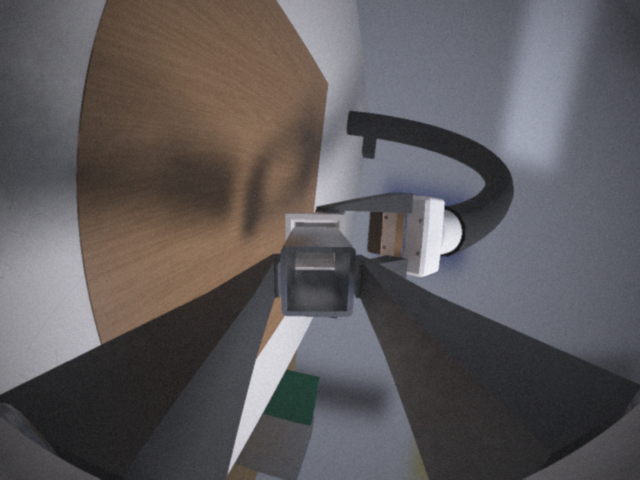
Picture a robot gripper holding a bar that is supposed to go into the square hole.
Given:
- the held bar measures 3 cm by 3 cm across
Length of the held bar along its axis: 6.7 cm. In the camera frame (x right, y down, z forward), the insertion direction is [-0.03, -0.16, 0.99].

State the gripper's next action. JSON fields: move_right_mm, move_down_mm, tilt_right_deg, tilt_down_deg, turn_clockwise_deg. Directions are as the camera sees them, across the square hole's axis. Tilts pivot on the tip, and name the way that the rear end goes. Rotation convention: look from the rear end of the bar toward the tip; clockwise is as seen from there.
{"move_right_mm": 0.0, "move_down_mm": -0.2, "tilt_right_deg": 0, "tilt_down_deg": 0, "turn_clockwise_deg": 0}
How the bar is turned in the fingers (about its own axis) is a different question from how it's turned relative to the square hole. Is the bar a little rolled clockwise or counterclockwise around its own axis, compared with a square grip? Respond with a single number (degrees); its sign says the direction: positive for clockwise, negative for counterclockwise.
0
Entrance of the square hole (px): [314, 243]
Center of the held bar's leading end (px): [315, 250]
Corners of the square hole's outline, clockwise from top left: [293, 222], [336, 223], [335, 264], [293, 264]
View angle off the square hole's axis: 10°
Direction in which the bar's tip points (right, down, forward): [-0.03, -0.16, 0.99]
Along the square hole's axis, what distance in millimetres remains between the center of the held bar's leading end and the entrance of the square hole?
Hard to tell from nearly end-on: roughly 13 to 35 mm. A side view would settle it.
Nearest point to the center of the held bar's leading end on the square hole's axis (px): [315, 250]
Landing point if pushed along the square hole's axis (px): [314, 244]
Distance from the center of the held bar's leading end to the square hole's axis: 0.2 mm
